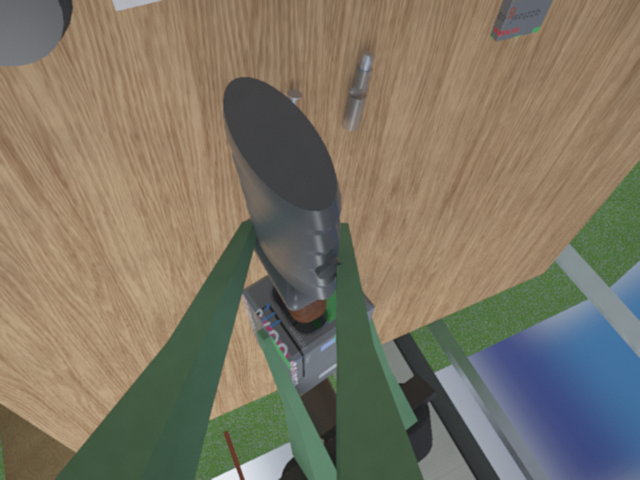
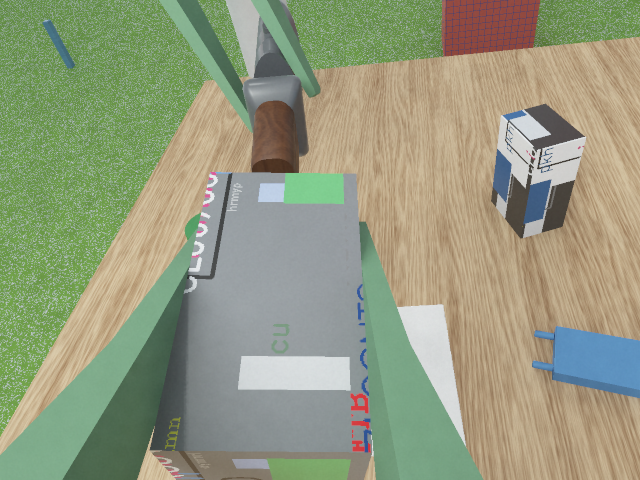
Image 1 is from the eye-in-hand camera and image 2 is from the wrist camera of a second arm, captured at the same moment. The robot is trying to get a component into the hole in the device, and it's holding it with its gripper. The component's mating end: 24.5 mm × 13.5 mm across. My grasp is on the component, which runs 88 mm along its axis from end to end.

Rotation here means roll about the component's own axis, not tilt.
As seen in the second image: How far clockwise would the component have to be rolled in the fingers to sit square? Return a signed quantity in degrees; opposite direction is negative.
-32
